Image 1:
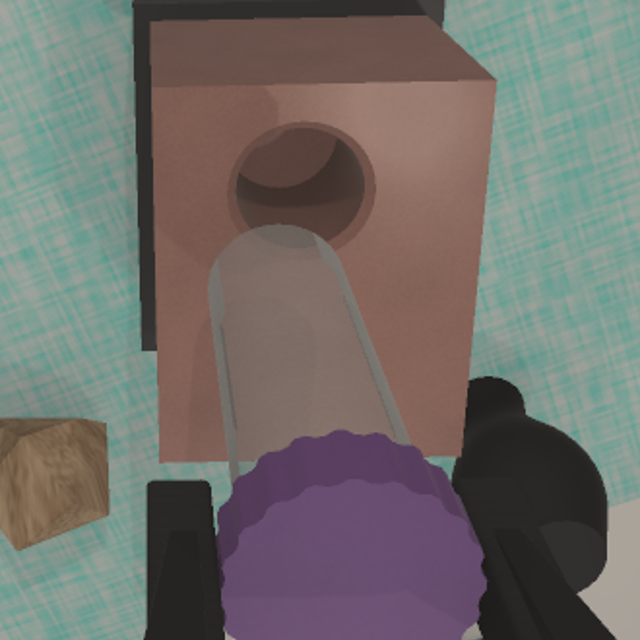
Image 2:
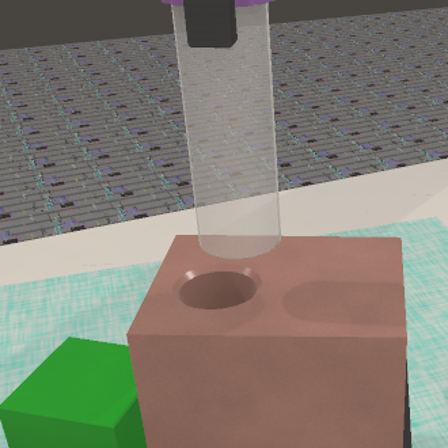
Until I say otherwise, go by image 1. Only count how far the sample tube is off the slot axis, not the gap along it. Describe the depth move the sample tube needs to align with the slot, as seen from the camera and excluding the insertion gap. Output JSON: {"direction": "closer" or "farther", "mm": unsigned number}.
{"direction": "closer", "mm": 8.4}
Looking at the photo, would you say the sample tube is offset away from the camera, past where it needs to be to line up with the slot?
Yes
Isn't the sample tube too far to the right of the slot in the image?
No
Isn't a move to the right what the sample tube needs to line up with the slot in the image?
Yes
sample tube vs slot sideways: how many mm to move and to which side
10.4 mm, right
